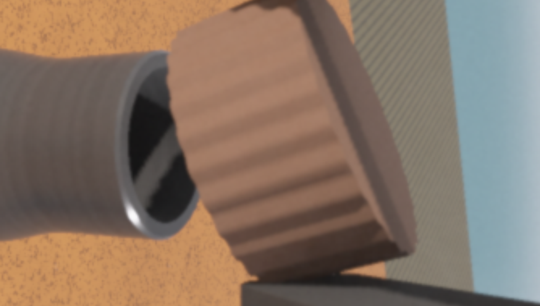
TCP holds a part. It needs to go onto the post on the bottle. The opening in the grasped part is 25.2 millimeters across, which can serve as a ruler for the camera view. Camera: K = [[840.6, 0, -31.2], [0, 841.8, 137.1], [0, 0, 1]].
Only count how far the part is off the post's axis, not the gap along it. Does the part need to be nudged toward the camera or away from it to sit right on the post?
Away from it
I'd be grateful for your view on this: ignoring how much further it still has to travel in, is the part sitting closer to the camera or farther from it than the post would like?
closer
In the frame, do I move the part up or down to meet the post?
up
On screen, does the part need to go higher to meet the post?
Yes
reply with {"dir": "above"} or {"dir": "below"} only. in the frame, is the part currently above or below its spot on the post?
{"dir": "below"}
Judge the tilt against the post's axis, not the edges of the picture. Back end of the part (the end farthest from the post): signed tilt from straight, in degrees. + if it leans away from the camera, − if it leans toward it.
5°
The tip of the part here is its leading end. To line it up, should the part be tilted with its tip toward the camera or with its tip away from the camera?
Tilt it 5° with its tip away from the camera.
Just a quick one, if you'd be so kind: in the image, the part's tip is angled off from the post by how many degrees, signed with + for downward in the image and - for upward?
+19°
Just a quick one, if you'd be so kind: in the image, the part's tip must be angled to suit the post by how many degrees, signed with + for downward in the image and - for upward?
-19°
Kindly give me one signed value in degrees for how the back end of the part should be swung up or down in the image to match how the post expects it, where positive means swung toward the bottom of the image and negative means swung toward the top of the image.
+19°
